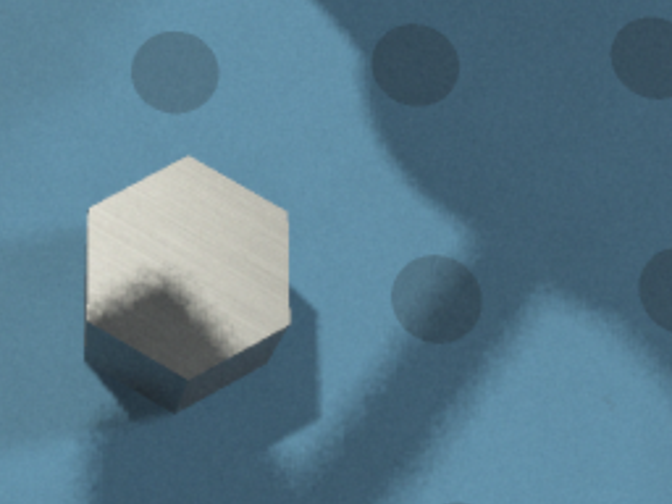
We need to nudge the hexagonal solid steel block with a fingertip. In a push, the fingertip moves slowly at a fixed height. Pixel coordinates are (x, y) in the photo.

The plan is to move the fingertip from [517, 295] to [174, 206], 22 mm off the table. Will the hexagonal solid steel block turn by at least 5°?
Yes.
